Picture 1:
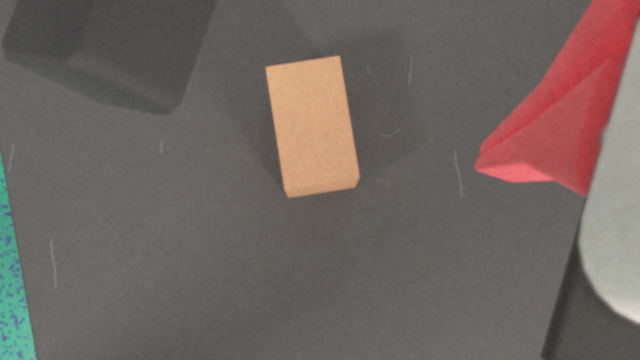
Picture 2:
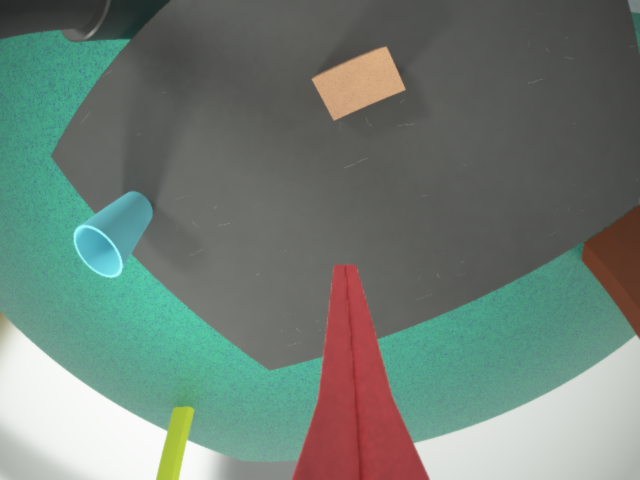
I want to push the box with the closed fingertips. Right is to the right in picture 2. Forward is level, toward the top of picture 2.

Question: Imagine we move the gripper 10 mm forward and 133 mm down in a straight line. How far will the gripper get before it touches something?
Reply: All the way
